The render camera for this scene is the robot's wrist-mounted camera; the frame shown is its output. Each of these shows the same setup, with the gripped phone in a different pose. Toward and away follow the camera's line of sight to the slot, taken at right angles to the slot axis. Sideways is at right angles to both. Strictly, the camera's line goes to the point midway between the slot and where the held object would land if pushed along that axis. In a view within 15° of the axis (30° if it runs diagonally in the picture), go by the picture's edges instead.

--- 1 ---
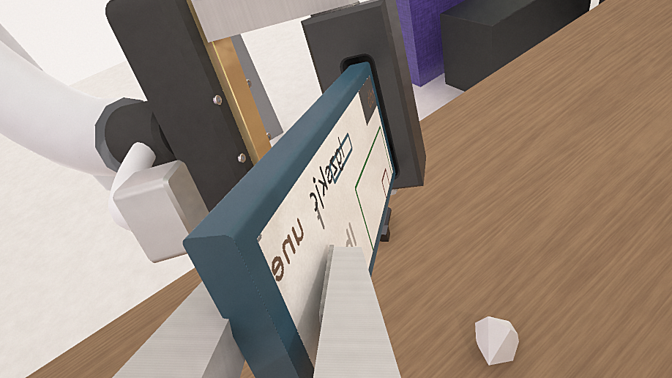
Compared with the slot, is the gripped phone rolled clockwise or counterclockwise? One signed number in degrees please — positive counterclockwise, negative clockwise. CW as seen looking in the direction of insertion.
0
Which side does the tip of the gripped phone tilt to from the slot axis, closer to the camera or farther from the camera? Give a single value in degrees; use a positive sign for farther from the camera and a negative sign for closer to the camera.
0
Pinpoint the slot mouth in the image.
(371, 122)
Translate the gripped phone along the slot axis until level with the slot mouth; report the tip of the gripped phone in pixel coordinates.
(373, 123)

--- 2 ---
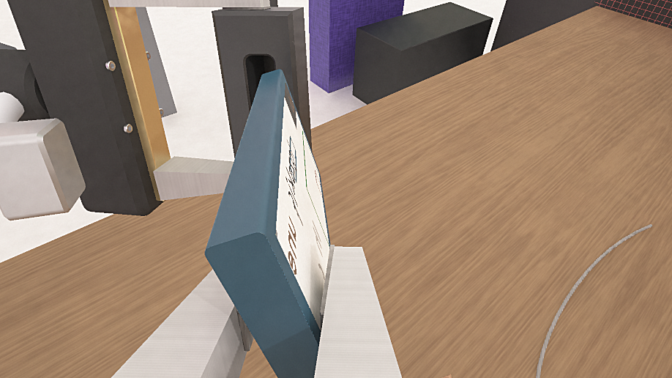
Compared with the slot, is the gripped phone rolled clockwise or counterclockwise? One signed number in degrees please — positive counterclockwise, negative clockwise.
15
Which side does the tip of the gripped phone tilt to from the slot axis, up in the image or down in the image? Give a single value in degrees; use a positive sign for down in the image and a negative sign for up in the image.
0
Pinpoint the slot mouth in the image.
(265, 116)
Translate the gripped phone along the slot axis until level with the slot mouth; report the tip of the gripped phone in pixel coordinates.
(299, 117)

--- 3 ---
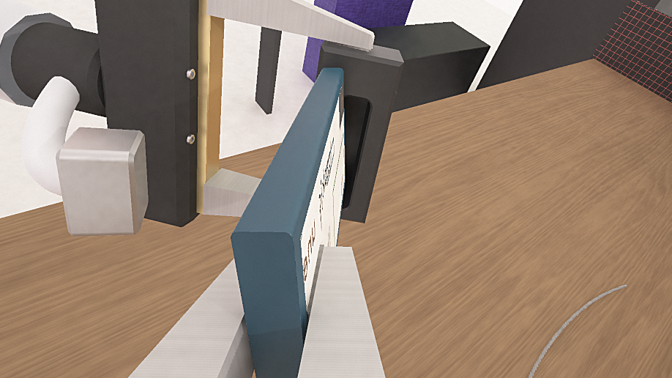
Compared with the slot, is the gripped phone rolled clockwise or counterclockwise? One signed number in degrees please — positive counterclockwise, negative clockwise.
11
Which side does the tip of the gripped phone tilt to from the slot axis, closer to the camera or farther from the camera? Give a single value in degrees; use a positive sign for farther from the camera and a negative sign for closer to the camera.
0
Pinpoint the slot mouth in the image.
(345, 157)
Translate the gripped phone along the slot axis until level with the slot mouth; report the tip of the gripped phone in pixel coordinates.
(334, 126)

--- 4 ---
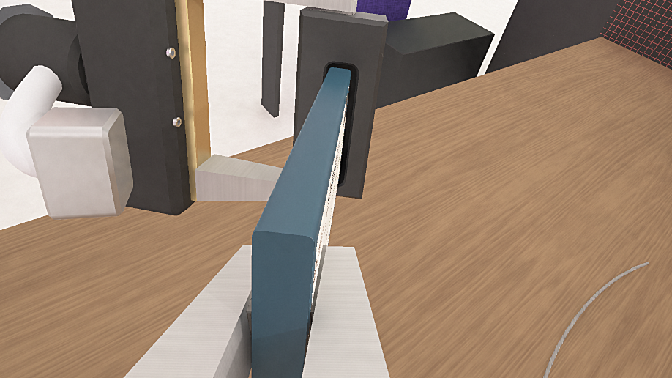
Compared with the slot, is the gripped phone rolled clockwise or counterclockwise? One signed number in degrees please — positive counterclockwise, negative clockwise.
0
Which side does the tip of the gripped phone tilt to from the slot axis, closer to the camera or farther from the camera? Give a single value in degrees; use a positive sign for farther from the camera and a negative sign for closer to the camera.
0
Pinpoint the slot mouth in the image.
(335, 129)
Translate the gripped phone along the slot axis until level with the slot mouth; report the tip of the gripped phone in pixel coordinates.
(334, 127)
